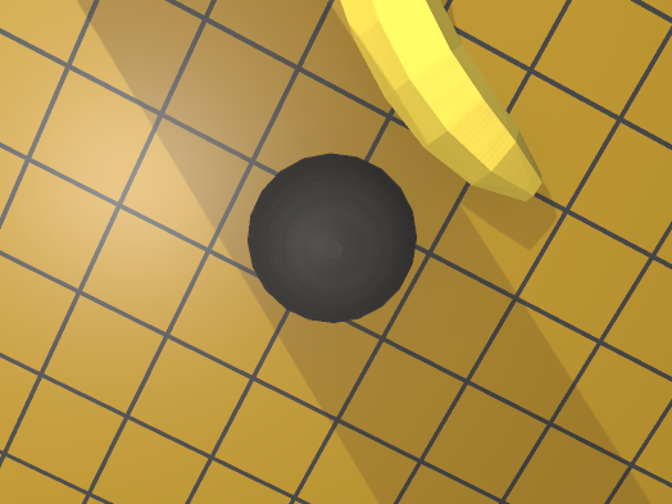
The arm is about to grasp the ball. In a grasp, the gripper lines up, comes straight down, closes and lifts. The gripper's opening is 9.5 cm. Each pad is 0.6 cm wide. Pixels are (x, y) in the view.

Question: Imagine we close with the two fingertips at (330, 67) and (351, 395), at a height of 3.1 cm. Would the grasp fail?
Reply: No.
